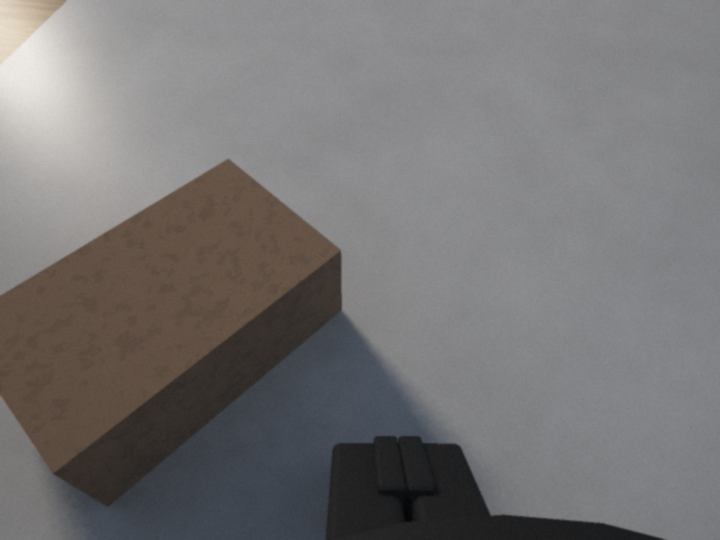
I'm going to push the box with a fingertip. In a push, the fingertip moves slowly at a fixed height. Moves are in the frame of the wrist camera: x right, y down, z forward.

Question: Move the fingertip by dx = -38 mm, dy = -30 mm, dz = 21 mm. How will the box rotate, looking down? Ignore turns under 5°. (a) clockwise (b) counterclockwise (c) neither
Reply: b

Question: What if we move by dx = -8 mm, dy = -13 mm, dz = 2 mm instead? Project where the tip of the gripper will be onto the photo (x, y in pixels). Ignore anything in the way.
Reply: (355, 411)

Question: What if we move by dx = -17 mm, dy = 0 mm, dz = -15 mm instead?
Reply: (307, 509)
